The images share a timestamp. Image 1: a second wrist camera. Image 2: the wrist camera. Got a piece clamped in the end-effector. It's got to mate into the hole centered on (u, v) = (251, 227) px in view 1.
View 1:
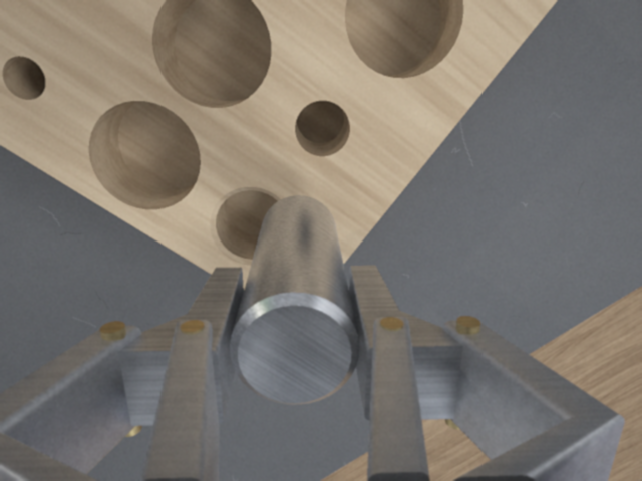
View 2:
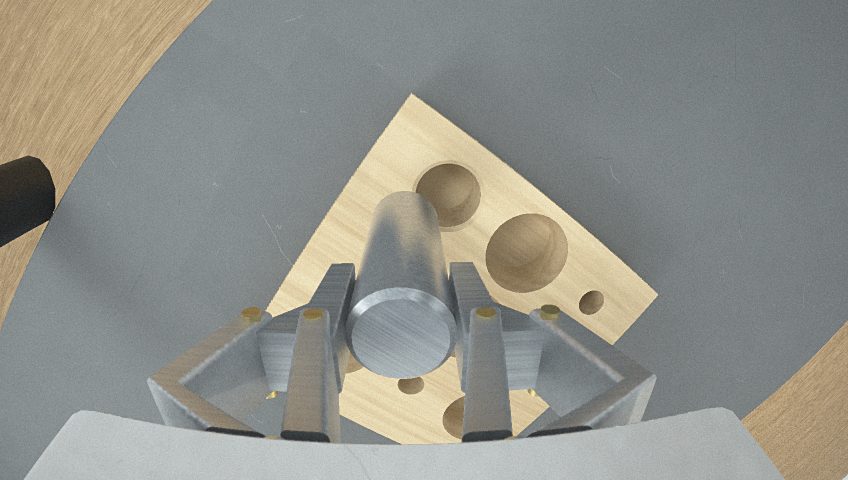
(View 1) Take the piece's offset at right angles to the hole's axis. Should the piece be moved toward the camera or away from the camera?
away from the camera
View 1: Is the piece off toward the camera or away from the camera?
toward the camera
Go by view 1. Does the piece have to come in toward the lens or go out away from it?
out
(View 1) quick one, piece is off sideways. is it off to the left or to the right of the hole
to the right
